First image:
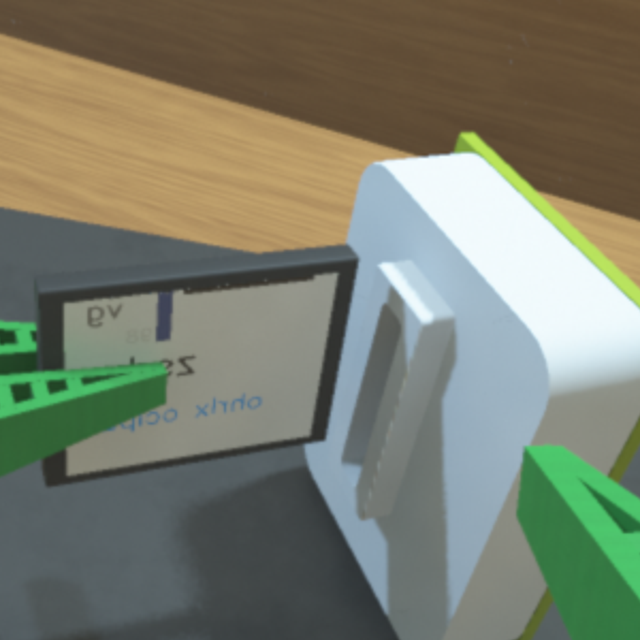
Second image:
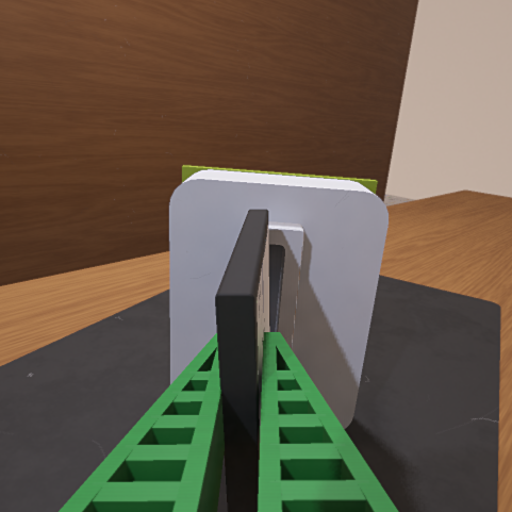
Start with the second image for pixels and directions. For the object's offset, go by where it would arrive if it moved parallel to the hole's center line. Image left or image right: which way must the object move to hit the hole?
Image right
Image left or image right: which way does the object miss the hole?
Image left
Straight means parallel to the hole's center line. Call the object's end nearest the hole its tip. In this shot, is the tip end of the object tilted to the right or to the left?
It's tilted to the right.
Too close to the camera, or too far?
Too close.
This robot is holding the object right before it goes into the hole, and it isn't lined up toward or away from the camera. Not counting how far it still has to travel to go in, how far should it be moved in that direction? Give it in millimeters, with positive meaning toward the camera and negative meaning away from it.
-17.1 mm
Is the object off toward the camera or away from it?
toward
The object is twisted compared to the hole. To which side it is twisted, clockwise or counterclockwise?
Counterclockwise
